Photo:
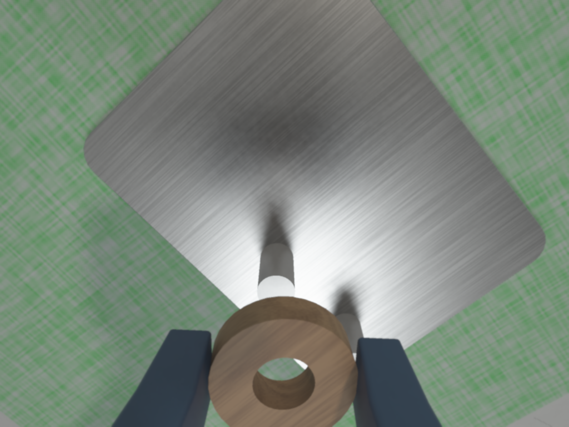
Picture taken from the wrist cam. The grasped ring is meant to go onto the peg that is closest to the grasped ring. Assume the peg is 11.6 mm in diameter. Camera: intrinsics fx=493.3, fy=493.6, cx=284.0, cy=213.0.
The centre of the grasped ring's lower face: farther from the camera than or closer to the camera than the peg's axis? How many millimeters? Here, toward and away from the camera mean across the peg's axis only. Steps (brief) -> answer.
Leading end at (281, 356), peg at (276, 292)
Gap along the axis ≈ 33.7 mm
Pushed straight on, it lands at (281, 285)
Its miss has a component of 7.5 px closer to the camera
Scale that way ≈ 2.9 px/mm
Offset = 7.5 / 2.9 = 2.6 mm
Final answer: Closer, 2.6 mm
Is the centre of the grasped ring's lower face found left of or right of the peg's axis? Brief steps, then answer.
Leading end at (281, 356), peg at (276, 292)
Gap along the axis ≈ 33.7 mm
Pushed straight on, it lands at (281, 285)
Its miss has a component of 5.6 px right
Scale that way ≈ 3.31 px/mm
Offset = 5.6 / 3.31 = 1.7 mm
Final answer: Right
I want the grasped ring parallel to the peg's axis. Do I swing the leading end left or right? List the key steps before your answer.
Leading end at (281, 356)
10 mm back along its center line: (283, 384)
If it were straight, that would be at (281, 385)
The difference has a component of 2.3 px right
At about 4.58 px/mm, that's 2.3 / 4.58 = 0.5 mm
Its tail end leans asin(0.5 / 10) = 3° that way, so its leading end points left
Final answer: Right
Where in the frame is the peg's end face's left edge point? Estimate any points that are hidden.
(257, 292)
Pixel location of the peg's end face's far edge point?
(275, 308)
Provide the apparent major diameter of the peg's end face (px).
38 px
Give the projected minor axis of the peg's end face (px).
33 px
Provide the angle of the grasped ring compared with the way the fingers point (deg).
5°
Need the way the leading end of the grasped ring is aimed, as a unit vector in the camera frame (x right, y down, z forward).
[-0.05, -0.33, 0.94]
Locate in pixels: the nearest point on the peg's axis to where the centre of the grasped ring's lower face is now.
(274, 365)
